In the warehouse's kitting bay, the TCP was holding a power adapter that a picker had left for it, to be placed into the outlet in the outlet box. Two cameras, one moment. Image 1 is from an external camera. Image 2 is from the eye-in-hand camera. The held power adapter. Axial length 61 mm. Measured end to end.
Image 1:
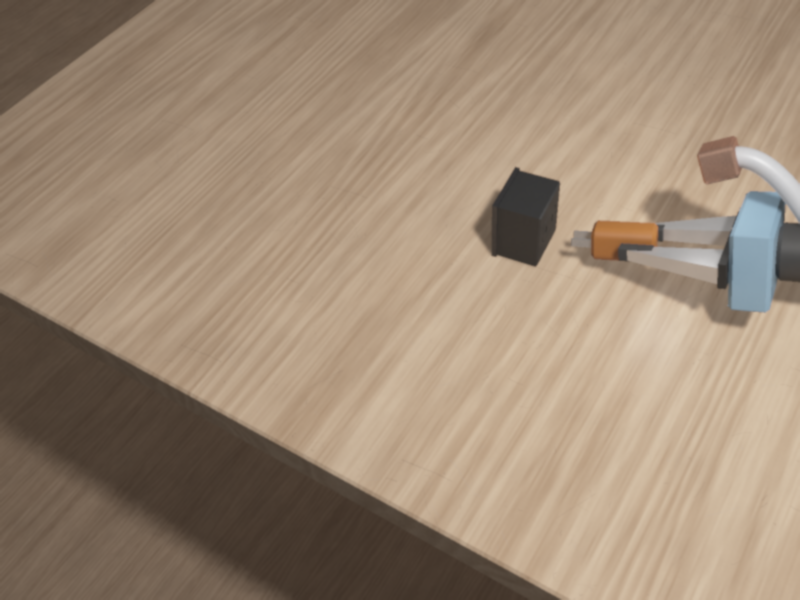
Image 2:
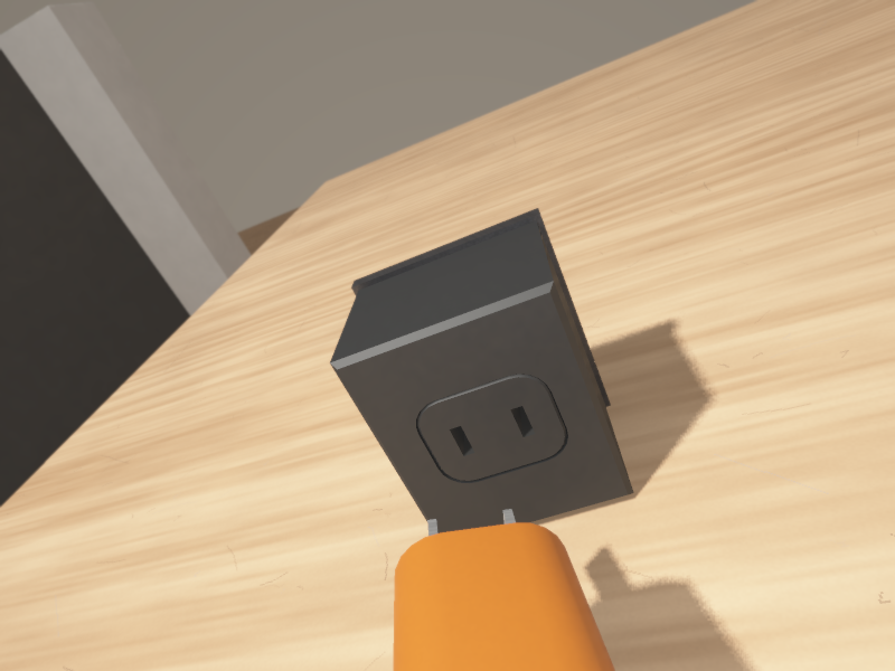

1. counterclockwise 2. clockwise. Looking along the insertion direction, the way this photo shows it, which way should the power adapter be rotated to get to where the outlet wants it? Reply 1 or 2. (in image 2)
1

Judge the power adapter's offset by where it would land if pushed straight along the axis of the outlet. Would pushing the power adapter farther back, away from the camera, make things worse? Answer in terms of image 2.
Yes

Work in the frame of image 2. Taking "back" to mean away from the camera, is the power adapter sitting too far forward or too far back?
too far back

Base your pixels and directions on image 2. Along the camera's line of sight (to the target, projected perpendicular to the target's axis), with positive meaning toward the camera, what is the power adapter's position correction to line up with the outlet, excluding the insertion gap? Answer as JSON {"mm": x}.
{"mm": 4.4}

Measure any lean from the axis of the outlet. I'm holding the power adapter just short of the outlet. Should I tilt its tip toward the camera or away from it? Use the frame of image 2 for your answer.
Toward the camera.

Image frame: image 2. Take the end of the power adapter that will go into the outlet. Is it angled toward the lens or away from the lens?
Away from the lens

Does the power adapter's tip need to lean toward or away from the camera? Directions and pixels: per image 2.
It needs to lean toward the camera.

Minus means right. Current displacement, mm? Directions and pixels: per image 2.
4.2 mm

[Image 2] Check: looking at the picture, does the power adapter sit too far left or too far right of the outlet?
Too far left

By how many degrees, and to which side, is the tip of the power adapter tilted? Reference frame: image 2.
7° to the left

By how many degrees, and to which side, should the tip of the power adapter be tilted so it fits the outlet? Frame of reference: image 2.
7° to the right
